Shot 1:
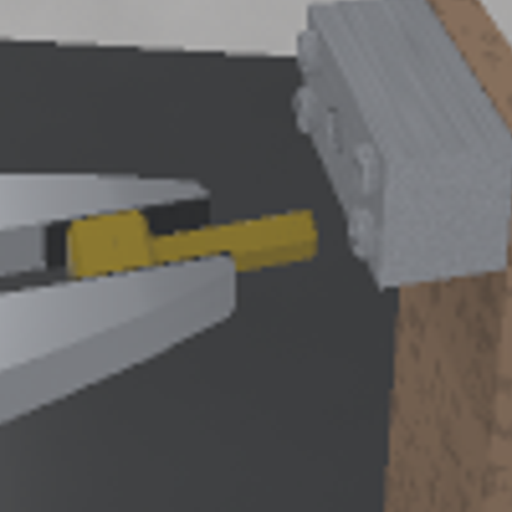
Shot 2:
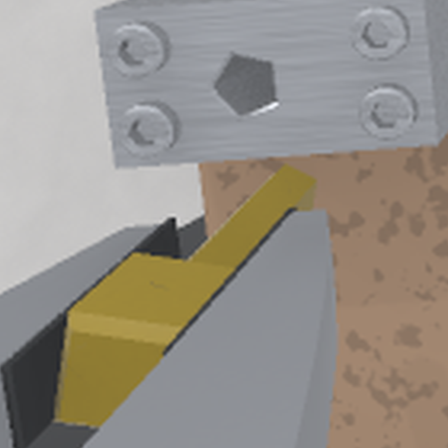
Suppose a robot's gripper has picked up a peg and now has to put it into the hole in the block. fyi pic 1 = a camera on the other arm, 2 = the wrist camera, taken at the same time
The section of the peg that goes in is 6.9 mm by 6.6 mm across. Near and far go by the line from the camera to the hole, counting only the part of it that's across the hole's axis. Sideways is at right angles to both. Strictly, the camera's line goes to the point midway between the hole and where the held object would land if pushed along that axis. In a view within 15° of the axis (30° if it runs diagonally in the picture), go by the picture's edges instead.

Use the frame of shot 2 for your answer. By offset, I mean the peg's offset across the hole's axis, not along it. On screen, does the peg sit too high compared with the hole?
No

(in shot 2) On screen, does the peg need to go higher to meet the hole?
Yes

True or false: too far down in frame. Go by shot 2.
True

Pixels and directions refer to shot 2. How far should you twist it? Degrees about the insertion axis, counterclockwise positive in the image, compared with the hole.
+15

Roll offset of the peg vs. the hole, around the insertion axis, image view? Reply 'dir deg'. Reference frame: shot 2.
cw 15

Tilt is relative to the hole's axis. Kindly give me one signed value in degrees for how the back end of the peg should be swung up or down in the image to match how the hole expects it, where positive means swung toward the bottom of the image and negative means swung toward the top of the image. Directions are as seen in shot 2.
-2°

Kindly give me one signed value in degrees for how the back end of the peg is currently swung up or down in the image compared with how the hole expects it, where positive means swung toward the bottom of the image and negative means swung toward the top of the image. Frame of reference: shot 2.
+2°

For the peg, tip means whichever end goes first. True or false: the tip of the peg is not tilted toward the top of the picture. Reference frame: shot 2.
False
